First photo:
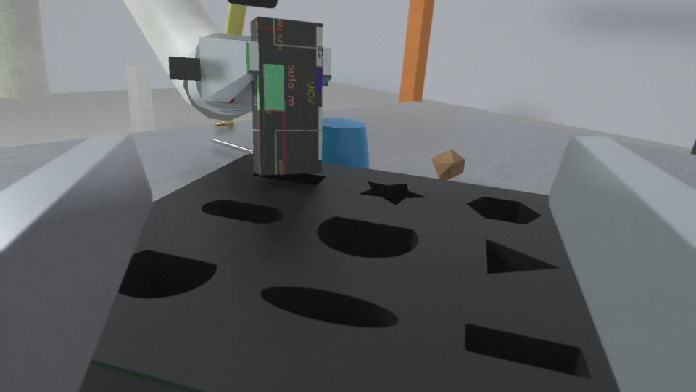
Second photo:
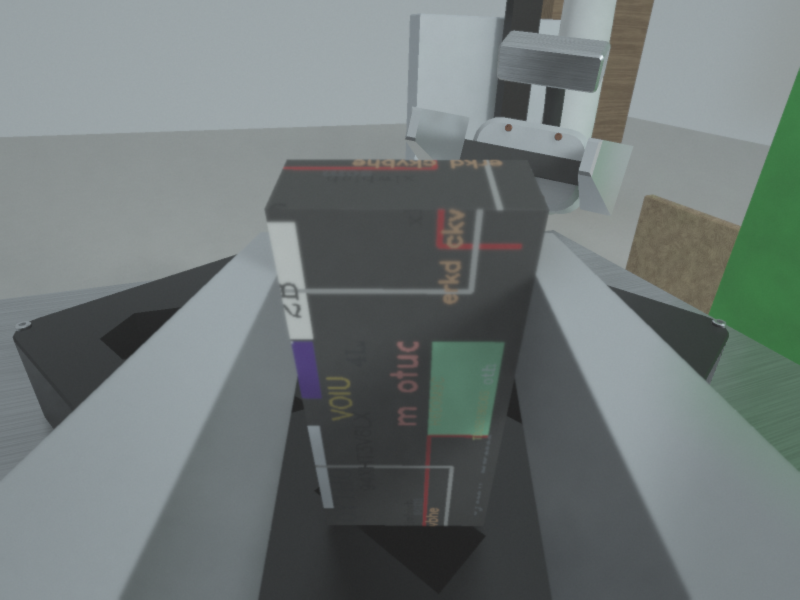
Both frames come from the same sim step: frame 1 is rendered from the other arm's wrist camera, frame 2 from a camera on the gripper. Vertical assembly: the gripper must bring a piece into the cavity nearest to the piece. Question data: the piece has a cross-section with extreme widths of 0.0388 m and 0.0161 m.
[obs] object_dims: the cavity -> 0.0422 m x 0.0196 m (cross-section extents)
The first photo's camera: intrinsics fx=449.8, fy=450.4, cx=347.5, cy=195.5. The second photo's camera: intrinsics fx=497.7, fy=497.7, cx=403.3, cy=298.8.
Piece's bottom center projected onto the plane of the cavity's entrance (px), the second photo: (405, 503)
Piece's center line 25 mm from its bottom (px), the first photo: (287, 131)

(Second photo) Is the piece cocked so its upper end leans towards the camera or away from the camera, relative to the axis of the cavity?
Towards

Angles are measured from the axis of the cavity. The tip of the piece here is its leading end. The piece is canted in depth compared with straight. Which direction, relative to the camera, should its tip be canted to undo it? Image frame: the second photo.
Toward the camera
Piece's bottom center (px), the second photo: (405, 495)

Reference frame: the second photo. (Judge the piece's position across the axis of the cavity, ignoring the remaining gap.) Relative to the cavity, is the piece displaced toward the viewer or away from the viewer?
Away from the viewer

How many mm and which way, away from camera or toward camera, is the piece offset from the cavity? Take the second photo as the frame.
2.8 mm away from the camera.
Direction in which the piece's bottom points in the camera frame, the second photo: [0.00, 0.77, 0.63]
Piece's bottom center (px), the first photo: (288, 172)

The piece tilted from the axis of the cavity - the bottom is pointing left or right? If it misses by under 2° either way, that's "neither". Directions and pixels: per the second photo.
neither
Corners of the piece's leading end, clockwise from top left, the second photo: (334, 467), (476, 467), (483, 526), (327, 525)
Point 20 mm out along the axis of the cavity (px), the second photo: (398, 456)

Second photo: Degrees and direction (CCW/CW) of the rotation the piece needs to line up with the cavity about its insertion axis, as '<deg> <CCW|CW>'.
40 CW
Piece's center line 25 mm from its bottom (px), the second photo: (405, 437)
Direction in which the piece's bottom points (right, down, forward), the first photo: [-0.01, 0.98, 0.17]
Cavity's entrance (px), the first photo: (289, 176)
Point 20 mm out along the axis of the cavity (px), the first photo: (290, 145)
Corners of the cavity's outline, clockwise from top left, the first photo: (252, 175), (265, 167), (326, 176), (316, 185)

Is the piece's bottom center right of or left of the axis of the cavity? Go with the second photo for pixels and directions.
Right

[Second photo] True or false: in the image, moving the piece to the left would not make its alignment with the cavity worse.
True
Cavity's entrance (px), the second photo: (396, 512)
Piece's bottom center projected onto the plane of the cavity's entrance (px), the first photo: (287, 177)
